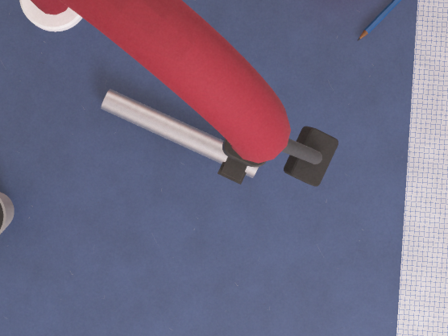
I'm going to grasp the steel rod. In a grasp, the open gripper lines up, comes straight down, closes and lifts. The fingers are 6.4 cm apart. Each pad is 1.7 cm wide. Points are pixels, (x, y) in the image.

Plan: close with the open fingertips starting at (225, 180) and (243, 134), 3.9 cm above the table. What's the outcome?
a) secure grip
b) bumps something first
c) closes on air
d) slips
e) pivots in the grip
c
